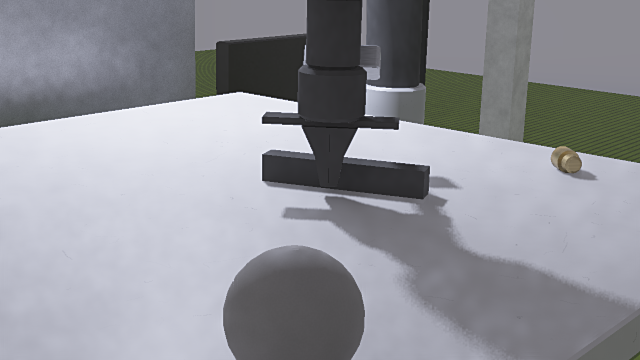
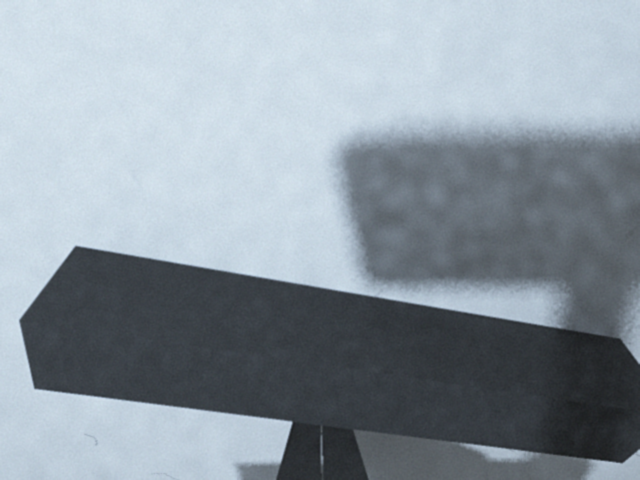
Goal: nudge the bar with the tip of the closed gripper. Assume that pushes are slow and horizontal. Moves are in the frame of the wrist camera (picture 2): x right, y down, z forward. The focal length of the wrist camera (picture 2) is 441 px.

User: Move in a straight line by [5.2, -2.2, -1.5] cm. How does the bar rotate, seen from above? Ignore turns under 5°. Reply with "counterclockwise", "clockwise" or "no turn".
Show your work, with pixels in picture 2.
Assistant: The push goes from [321, 416] to [525, 353].
In picture 2, it goes mostly right.
The center of mass is at [364, 360]. Projected to the push's height, it's at [363, 348].
The push's line passes below the center of mass.
Pushing right, below the center of mass, turns it counterclockwise.
Answer: counterclockwise
